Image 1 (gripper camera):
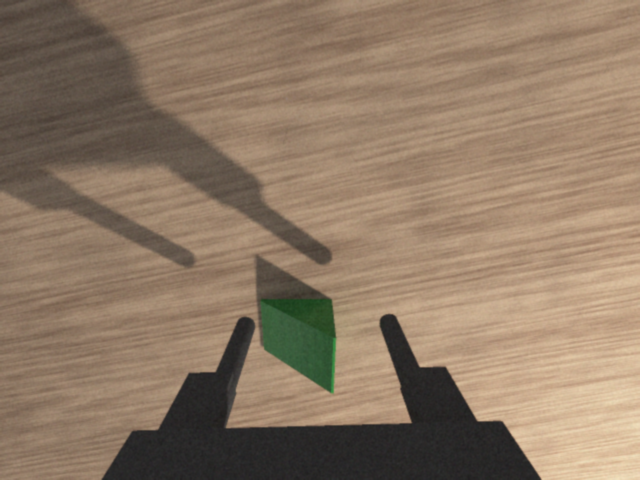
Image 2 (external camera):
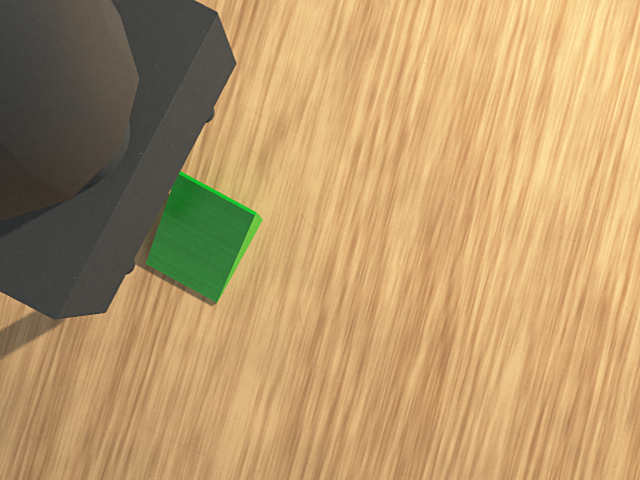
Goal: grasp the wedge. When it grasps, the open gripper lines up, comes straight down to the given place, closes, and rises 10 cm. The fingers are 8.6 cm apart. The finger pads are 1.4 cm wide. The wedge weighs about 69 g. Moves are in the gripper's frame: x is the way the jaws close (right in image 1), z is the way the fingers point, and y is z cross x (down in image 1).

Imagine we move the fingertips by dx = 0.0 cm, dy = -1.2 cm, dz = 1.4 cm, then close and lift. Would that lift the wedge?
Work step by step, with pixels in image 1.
Open fingertips: (257, 299) and (375, 297)
Their height above the table: 2.5 cm
Way in: clear.
Between the pads: nothing. They close 0.9 cm to the side of it.
Answer: No

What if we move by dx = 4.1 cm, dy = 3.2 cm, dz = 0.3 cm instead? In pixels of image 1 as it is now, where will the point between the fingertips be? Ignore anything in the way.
(372, 354)

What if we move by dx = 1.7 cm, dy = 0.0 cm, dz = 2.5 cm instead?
(339, 302)

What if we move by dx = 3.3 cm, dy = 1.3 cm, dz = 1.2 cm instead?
(361, 326)

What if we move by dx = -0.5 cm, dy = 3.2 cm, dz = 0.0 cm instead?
(311, 359)
